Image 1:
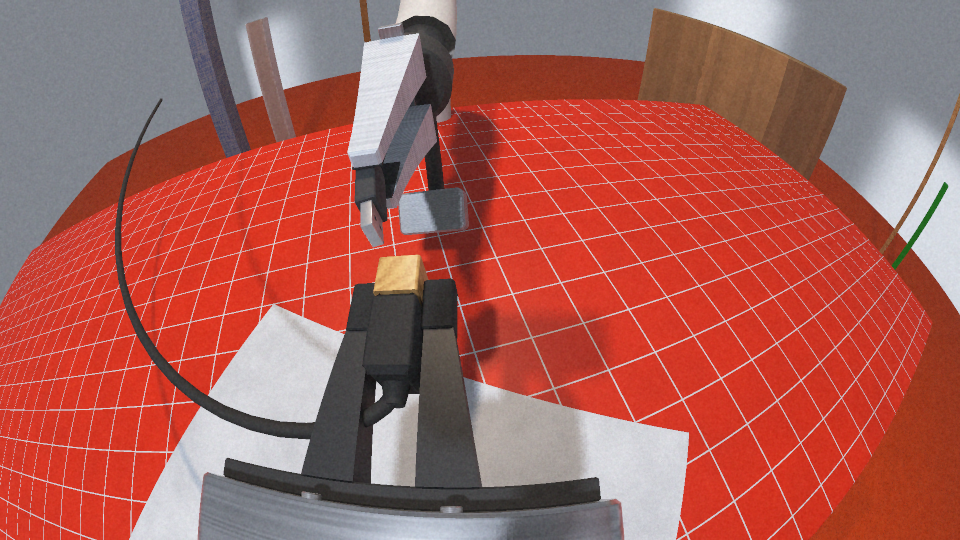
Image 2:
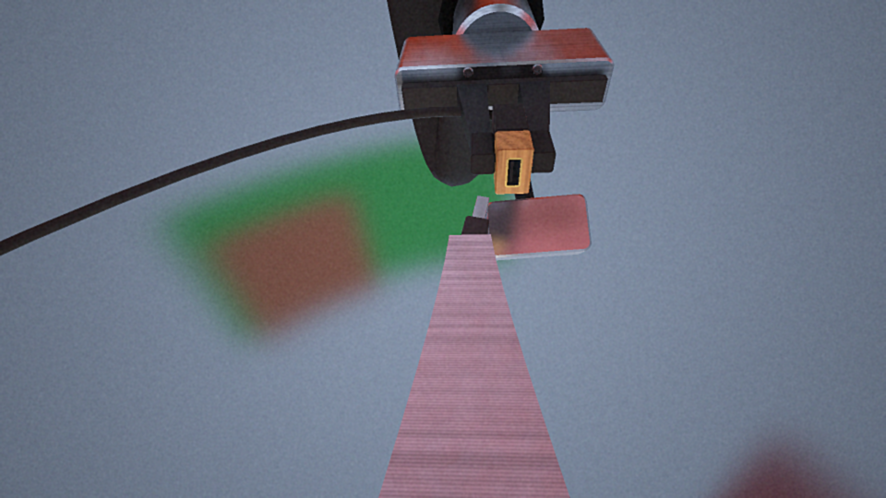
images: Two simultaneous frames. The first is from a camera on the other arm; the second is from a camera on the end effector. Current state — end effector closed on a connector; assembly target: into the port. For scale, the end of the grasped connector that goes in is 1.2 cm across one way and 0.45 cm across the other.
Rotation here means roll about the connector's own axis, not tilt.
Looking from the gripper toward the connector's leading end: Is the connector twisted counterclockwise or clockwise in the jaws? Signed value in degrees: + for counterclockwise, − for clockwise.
-4
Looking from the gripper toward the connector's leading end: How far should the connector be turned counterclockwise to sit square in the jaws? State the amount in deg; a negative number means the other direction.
4
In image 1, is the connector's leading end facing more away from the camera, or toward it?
toward
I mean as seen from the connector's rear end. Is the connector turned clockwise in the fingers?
yes
